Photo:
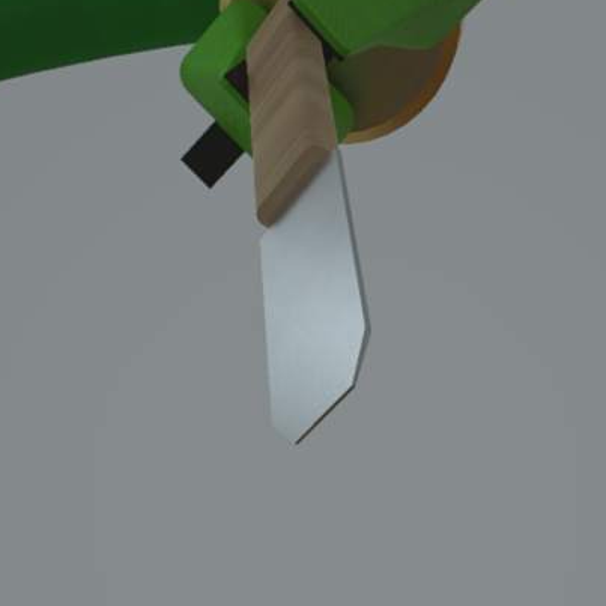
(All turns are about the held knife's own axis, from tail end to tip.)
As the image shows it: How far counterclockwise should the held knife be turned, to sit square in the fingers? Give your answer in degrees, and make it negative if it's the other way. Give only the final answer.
-6
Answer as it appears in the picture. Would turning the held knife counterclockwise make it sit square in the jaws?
No
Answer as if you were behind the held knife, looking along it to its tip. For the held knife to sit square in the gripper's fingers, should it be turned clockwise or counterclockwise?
Counterclockwise
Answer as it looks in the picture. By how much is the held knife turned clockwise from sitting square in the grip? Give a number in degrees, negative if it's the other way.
-6
